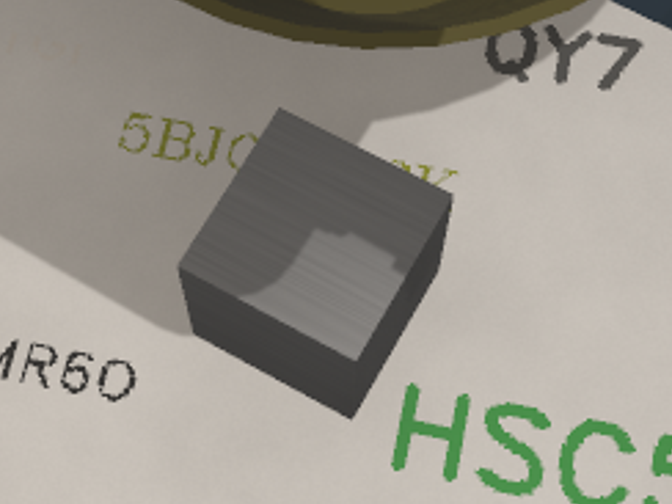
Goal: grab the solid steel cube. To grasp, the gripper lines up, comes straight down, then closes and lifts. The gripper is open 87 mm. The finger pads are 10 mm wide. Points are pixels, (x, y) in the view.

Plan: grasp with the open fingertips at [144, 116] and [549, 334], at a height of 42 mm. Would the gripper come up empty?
Yes.
